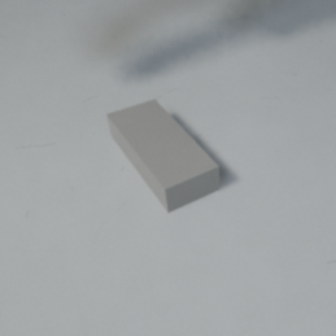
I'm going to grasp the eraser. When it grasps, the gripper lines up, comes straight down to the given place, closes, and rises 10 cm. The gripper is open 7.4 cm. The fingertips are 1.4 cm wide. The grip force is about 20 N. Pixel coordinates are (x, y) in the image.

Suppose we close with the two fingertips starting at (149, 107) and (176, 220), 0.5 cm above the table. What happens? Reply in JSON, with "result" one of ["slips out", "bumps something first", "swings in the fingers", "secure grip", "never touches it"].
{"result": "secure grip"}
